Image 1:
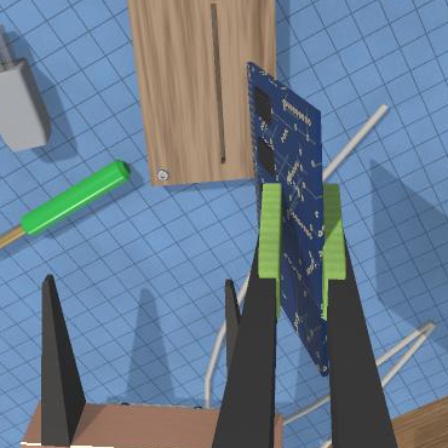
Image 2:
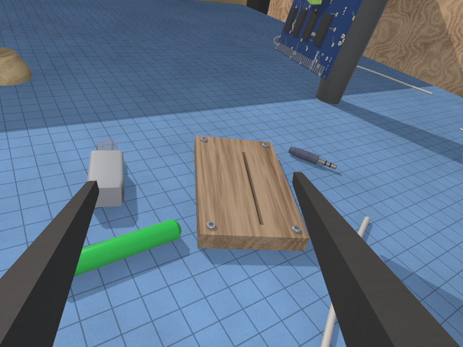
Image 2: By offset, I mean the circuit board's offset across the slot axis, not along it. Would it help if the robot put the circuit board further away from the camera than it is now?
No

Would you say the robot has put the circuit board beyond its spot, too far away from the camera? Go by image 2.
Yes

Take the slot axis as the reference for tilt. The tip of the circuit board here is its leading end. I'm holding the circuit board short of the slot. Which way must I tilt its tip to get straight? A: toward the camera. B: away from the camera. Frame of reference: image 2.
B

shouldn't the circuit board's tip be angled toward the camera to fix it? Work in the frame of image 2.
no

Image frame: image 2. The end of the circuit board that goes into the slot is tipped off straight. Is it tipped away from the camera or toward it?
toward

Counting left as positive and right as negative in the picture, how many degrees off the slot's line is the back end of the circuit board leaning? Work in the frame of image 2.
-7°

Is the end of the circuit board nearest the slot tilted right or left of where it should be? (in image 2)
left

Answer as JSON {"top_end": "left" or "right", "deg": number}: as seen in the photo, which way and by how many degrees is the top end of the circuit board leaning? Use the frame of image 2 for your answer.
{"top_end": "right", "deg": 7}

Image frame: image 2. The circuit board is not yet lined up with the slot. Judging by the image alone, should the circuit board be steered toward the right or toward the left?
Toward the left

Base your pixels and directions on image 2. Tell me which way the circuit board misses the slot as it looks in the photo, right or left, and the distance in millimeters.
Right, 5.9 millimeters
